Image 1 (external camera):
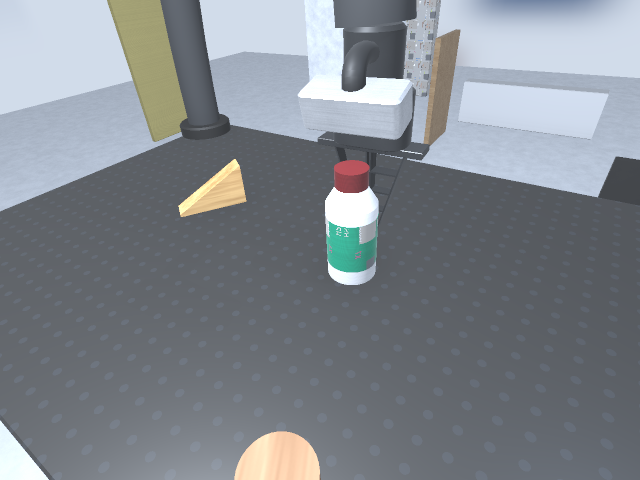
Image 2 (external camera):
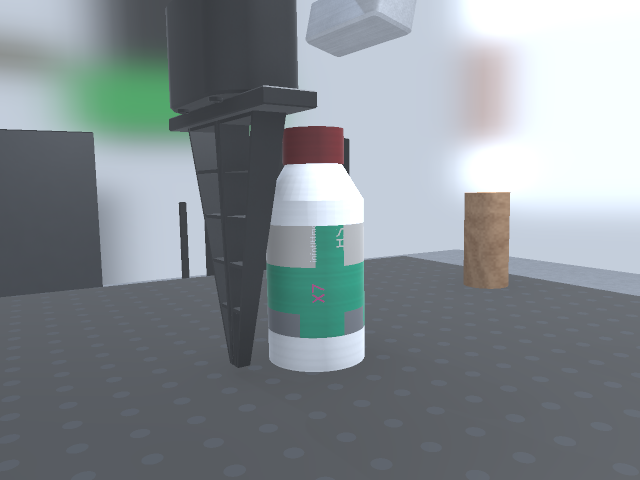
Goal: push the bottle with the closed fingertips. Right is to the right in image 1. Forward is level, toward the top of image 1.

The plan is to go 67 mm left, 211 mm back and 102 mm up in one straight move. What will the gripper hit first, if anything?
The bottle
